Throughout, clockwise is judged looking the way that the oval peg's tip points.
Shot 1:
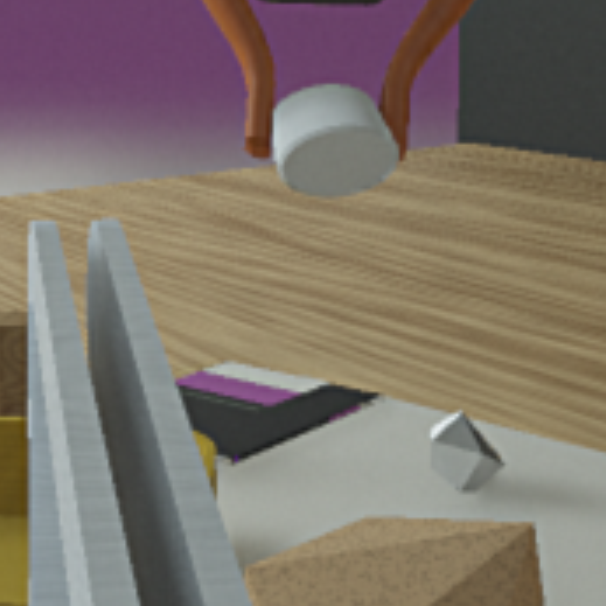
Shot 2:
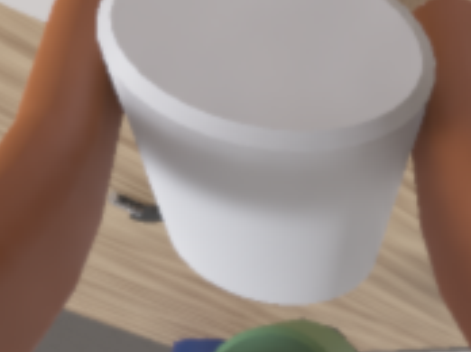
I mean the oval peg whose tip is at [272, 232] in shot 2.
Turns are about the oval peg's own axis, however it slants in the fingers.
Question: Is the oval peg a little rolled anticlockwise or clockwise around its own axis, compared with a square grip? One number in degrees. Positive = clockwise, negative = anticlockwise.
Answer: 12

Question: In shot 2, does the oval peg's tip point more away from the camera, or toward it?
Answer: away

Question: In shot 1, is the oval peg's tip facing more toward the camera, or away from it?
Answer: toward
